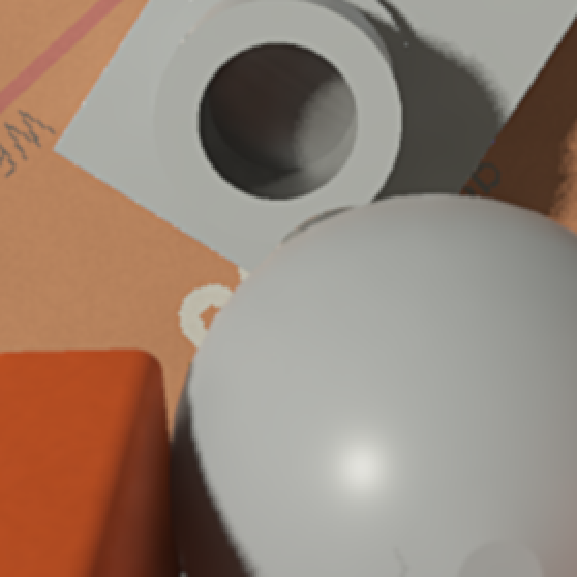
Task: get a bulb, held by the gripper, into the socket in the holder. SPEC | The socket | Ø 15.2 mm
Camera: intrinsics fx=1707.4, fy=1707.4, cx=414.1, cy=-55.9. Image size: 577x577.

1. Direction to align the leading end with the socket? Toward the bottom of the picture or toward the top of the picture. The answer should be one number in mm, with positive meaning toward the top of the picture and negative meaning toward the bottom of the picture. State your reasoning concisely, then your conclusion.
Leading end at (353, 298), socket at (277, 121)
Gap along the axis ≈ 42.8 mm
Pushed straight in, it lands at (350, 169)
Its miss has a component of 48.5 px toward the bottom of the picture
Scale that way ≈ 10.4 px/mm
Offset = 48.5 / 10.4 = 4.7 mm
Final answer: 4.7

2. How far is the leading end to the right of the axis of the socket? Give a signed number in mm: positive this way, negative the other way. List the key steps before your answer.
Leading end at (353, 298), socket at (277, 121)
Gap along the axis ≈ 42.8 mm
Pushed straight in, it lands at (350, 169)
Its miss has a component of 72.1 px to the right
Scale that way ≈ 10.55 px/mm
Offset = 72.1 / 10.55 = 6.8 mm
Final answer: 6.8

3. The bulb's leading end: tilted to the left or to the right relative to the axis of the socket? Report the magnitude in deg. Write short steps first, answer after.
Leading end at (353, 298)
30 mm back along its center line: (435, 458)
If it were straight, that would be at (358, 461)
The difference has a component of 77.6 px to the right
At about 18.93 px/mm, that's 77.6 / 18.93 = 4.1 mm
Its tail end leans asin(4.1 / 30) = 8° that way, so its leading end points to the left
Final answer: left, 8°

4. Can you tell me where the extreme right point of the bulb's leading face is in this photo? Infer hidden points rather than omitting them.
(447, 293)
